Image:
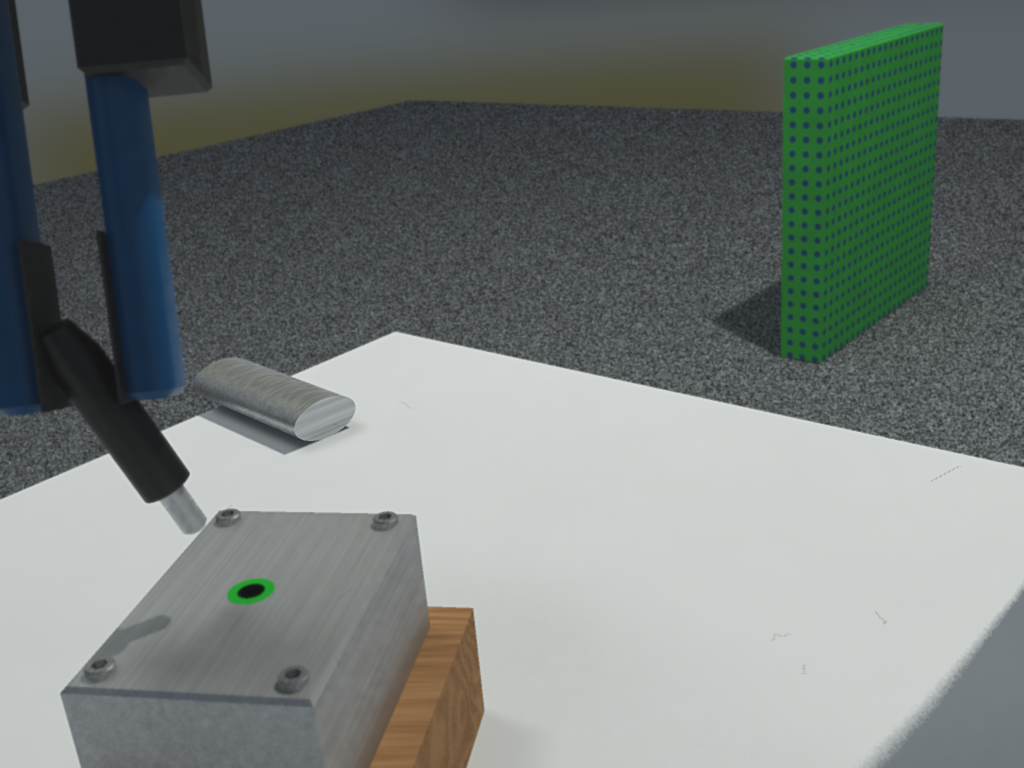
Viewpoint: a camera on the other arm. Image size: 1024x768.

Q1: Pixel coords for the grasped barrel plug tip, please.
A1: (197, 528)
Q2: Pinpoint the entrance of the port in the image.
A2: (251, 591)
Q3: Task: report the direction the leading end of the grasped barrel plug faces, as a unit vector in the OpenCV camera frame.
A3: [0.43, 0.81, 0.41]
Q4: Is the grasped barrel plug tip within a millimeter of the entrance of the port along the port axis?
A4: no
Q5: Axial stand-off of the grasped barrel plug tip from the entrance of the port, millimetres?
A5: 16 mm
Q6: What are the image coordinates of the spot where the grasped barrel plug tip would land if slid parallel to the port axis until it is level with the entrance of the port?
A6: (211, 596)
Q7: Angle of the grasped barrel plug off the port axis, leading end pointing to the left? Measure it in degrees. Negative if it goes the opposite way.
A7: -21
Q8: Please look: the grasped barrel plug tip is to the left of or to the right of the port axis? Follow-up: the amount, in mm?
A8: left, 8 mm
